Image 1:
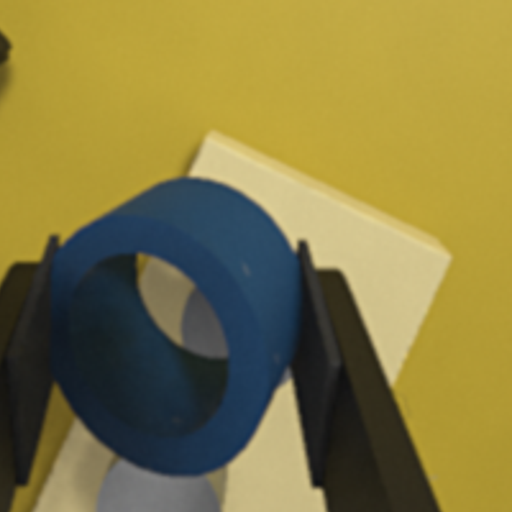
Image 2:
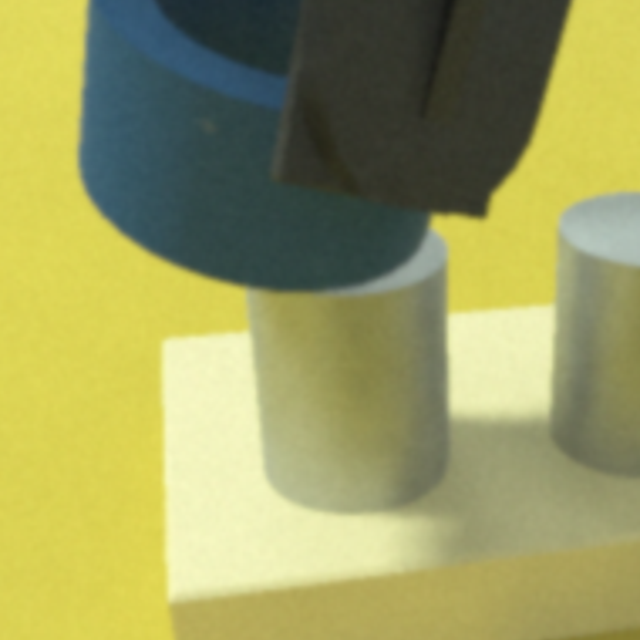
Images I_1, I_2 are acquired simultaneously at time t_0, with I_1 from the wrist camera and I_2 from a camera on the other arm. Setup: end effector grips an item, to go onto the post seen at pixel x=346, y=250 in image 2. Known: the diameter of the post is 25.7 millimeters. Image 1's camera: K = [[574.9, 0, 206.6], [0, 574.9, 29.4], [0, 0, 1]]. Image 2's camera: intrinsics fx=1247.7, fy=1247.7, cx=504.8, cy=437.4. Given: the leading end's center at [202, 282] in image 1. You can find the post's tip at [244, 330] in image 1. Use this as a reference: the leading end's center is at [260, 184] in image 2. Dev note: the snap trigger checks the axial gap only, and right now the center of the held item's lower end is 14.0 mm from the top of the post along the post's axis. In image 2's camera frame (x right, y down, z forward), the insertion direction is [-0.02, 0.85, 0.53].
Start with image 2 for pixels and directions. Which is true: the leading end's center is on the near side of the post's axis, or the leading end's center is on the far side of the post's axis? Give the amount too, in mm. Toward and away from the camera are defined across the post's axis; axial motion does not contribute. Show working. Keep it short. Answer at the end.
Image 2: leading end at [260, 184], post at [346, 250]
Image 1: leading end at [202, 282], post at [244, 330]
Let g be the gap along the axis, d the offset away from image 2's camera, and s the offset to the right in image 2
s ≈ -9.4 mm
In image 2 it looks 7.5 mm out along the axis: 0.92 g + 0.4 d + 0.01 s = 7.5
In image 1 it looks -8.3 mm across the axis (right is positive): 0.92 d - 0.39 s = -8.3
Solving: g = 13.9 mm, d = -13.0 mm
=> 13.0 mm to the near side
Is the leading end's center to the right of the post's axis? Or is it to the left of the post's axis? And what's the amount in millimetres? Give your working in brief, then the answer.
Leading end at [260, 184], post at [346, 250]
Gap along the axis ≈ 14.0 mm
Pushed straight on, it lands at [270, 299]
Its miss has a component of 78.6 px left
Scale that way ≈ 8.38 px/mm
Offset = 78.6 / 8.38 = 9.4 mm
=> 9.4 mm left
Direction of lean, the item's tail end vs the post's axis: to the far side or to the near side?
Near side
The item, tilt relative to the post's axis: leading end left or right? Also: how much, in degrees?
13 degrees left
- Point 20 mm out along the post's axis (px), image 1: [237, 387]
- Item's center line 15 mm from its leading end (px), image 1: [161, 325]
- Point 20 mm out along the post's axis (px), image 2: [338, 92]
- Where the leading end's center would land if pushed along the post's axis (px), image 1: [211, 255]
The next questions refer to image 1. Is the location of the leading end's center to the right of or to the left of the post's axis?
Left
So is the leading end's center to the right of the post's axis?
No
